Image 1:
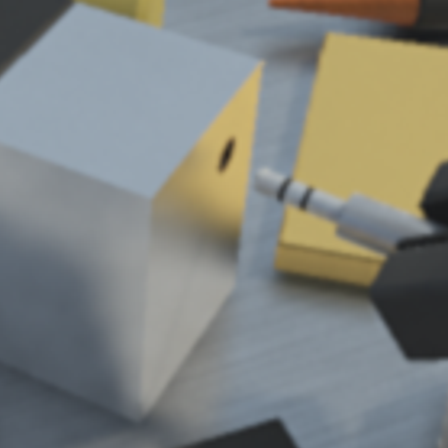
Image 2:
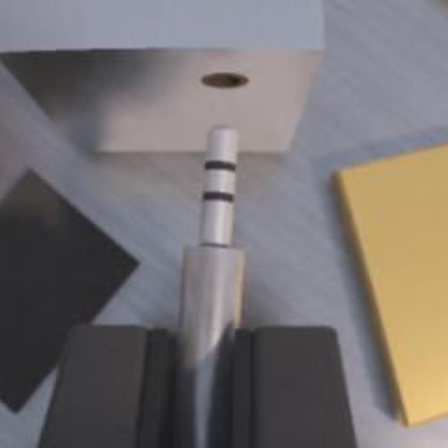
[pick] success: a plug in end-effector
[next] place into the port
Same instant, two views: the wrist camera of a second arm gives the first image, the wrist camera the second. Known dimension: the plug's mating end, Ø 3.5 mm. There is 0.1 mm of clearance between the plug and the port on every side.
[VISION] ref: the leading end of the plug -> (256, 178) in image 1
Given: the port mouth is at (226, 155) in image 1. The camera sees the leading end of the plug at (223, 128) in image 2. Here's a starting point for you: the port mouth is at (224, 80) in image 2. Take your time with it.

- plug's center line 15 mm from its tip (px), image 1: (352, 217)
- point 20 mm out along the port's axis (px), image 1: (357, 200)
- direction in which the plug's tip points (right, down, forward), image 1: [-0.83, -0.40, 0.40]
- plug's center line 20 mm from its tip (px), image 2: (210, 303)
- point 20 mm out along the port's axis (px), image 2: (223, 256)
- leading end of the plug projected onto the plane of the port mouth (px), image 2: (223, 86)
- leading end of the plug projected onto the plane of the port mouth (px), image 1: (224, 167)
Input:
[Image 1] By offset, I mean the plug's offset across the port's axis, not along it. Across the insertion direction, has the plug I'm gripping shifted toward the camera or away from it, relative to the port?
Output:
It has shifted away from the camera.
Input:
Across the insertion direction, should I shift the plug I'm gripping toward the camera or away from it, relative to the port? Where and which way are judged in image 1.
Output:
I should shift it toward the camera.
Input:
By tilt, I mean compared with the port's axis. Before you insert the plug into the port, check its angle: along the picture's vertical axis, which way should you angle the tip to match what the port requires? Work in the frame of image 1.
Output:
Down
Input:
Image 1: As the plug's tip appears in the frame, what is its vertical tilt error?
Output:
Tip tilted up
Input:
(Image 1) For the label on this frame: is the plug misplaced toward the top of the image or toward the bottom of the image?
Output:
Bottom
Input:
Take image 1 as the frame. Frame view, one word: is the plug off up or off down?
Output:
down
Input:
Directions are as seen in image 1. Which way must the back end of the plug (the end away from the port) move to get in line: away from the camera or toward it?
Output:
Away from the camera
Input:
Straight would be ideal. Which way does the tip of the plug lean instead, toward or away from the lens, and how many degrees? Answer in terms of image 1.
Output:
Away from the lens, 3°
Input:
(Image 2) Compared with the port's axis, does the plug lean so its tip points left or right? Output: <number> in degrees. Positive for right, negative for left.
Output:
+4
